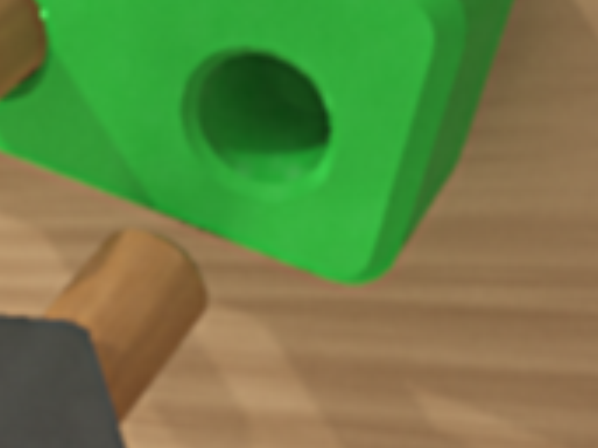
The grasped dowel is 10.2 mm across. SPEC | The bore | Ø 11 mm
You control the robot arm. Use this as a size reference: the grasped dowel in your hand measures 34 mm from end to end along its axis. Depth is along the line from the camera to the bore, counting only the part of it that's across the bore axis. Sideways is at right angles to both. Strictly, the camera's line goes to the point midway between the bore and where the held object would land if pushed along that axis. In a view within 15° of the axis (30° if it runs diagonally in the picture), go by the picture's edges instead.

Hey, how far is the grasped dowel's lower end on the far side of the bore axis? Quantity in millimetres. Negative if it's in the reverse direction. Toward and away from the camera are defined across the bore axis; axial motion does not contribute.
15
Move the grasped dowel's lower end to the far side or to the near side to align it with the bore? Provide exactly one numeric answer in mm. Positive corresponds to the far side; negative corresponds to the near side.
-15
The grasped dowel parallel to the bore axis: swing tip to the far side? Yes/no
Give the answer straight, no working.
Yes
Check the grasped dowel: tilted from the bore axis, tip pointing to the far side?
No
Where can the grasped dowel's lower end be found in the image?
[161, 267]
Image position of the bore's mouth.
[257, 126]
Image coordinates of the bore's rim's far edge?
[219, 170]
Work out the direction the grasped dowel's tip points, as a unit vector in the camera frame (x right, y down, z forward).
[0.56, -0.68, 0.47]
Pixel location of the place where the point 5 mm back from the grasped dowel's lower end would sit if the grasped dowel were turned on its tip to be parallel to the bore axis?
[133, 300]
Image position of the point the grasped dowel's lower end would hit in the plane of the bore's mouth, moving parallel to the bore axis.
[175, 251]
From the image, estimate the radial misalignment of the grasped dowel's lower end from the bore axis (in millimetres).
15
